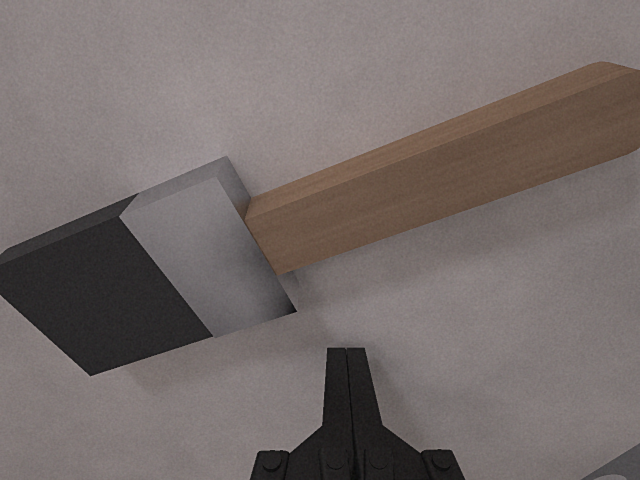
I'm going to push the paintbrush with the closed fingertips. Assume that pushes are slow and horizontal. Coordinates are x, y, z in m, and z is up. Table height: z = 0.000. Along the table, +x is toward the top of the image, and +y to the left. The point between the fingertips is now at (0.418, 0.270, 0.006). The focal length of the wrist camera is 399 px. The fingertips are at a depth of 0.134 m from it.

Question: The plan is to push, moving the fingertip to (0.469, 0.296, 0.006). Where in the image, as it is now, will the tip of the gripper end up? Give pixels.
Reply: (252, 245)

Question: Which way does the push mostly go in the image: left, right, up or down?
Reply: up

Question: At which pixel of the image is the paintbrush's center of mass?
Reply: (250, 242)

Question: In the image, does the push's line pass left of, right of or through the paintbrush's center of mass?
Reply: Through it

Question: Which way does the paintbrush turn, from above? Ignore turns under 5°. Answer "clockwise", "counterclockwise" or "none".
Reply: none

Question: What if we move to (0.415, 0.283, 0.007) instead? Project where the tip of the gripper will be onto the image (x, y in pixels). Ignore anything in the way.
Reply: (306, 381)

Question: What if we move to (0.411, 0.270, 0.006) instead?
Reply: (343, 385)
